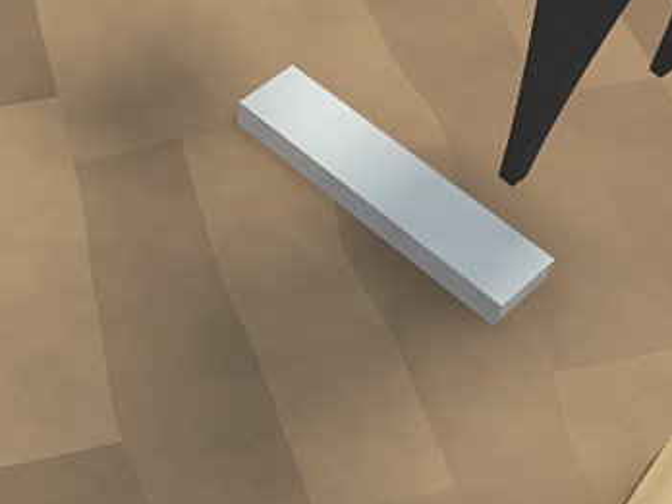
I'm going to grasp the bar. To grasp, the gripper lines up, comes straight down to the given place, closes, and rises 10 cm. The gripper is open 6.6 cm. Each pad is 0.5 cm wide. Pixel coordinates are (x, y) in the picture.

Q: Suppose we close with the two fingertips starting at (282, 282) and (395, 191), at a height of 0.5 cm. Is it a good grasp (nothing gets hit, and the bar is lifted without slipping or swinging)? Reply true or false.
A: false
